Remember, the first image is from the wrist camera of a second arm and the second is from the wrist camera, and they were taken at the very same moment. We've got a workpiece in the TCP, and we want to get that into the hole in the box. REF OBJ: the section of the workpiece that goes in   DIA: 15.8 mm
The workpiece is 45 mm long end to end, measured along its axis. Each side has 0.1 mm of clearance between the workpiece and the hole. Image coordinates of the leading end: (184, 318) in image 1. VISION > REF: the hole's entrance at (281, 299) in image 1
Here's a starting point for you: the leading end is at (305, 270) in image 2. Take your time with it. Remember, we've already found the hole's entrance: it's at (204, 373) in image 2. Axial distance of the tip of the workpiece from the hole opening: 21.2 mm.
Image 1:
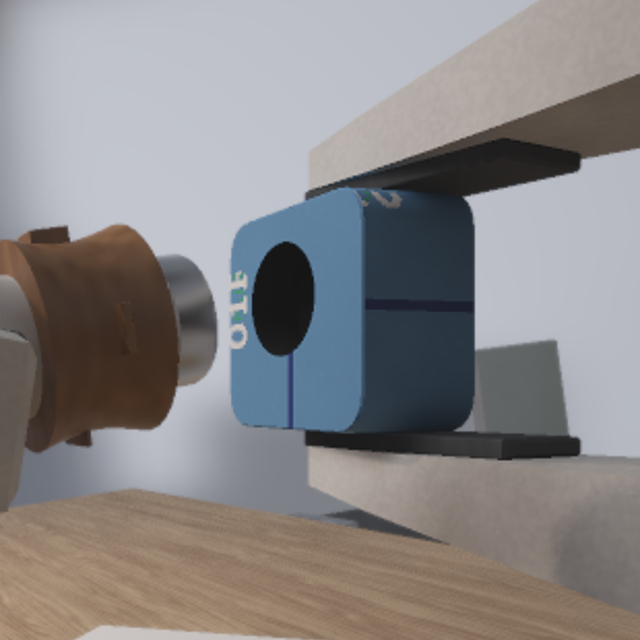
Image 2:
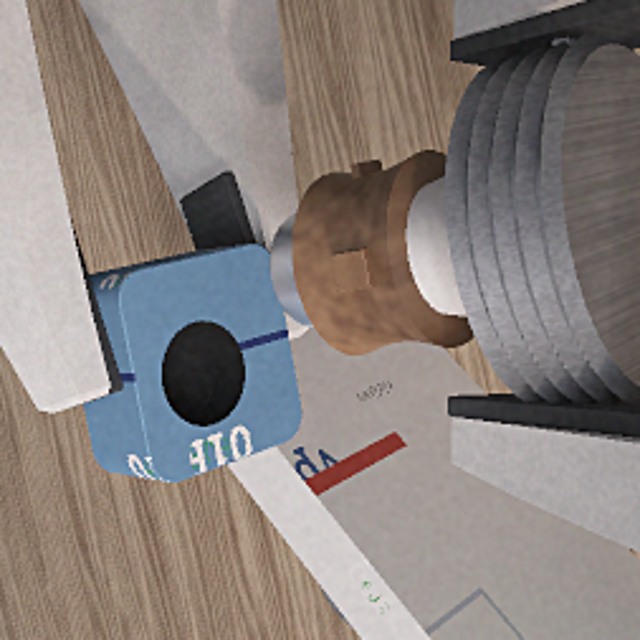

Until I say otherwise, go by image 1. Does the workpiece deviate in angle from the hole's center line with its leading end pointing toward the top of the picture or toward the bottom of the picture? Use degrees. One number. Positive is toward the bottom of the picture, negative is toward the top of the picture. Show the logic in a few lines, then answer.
Leading end at (184, 318)
10 mm back along its center line: (107, 332)
If it were straight, that would be at (105, 317)
The difference has a component of 14.8 px toward the bottom of the picture
At about 8.65 px/mm, that's 14.8 / 8.65 = 1.7 mm
Its rear end leans asin(1.7 / 10) = 10° that way, so its leading end points toward the top of the picture
=> -10

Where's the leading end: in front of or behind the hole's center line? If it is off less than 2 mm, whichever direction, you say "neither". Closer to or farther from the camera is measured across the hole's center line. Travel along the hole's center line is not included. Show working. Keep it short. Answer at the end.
Image 1: leading end at (184, 318), hole at (281, 299)
Image 2: leading end at (305, 270), hole at (204, 373)
Let g be the gap along the axis, d the offset away from image 1's camera, and s the offset downward in image 1
s ≈ 2.8 mm
In image 1 it looks 10.8 mm out along the axis: 0.85 g + 0.52 d - 0.01 s = 10.8
In image 2 it looks -14.3 mm across the axis (down is positive): 0.99 d - 0.15 s = -14.3
Solving: g = 21.3 mm, d = -14.0 mm
=> In front

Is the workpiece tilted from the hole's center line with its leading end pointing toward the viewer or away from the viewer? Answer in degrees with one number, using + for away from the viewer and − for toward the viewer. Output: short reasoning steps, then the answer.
If it were straight, the workpiece would be seen about 64° from end-on
It's seen about 62° from end-on
Its rear end leans 64 - 62 = 2° toward the viewer, so its leading end points away from the viewer
=> 2
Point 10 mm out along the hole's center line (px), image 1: (216, 297)
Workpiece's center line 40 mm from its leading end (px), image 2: (598, 223)
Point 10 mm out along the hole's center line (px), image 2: (246, 374)
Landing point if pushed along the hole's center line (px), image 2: (209, 279)
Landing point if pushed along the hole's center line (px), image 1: (341, 322)
